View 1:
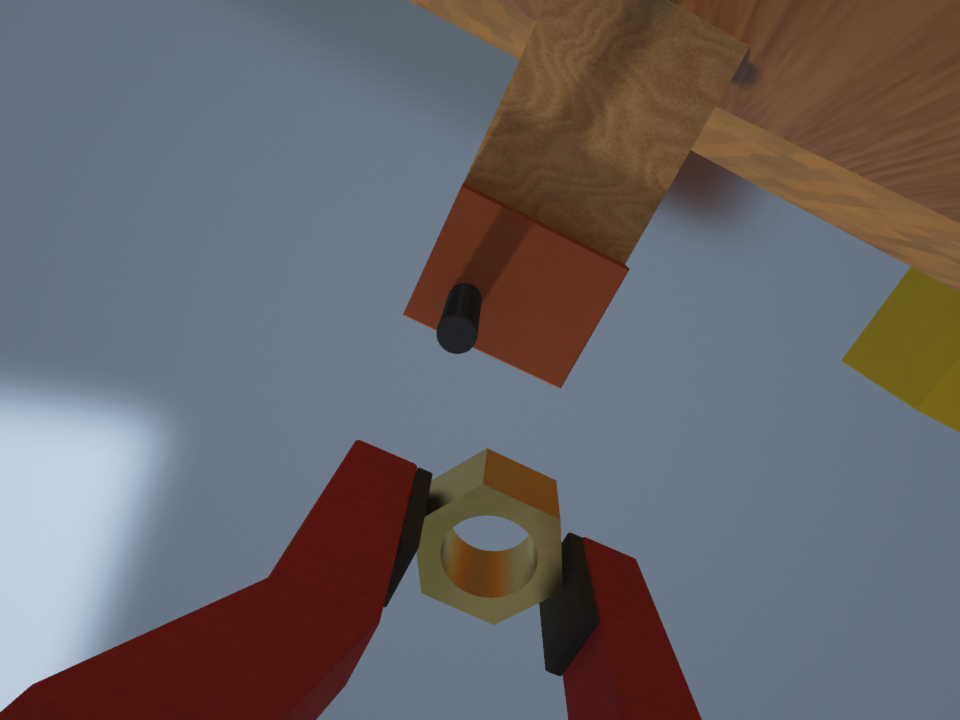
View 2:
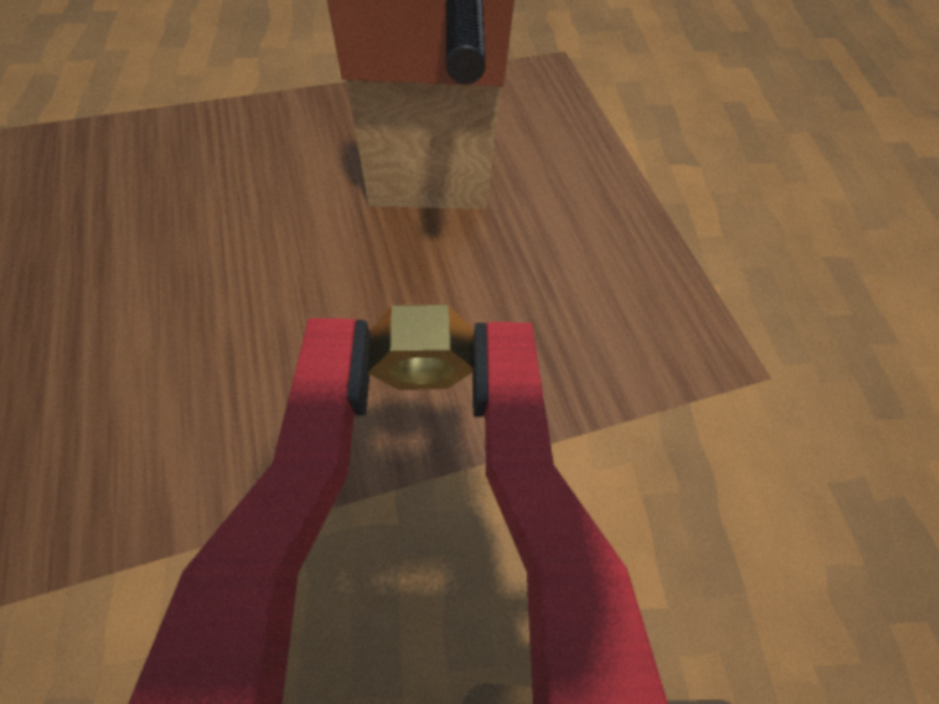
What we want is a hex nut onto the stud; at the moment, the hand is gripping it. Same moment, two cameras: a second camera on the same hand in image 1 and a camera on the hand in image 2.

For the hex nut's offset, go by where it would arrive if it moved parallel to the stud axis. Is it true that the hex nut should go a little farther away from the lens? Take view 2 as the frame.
No
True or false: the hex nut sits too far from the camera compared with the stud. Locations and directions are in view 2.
True
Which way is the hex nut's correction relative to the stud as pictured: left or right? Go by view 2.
Right
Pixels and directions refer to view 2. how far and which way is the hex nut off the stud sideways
10.5 mm left
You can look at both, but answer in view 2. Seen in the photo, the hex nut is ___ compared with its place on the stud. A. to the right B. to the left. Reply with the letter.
B
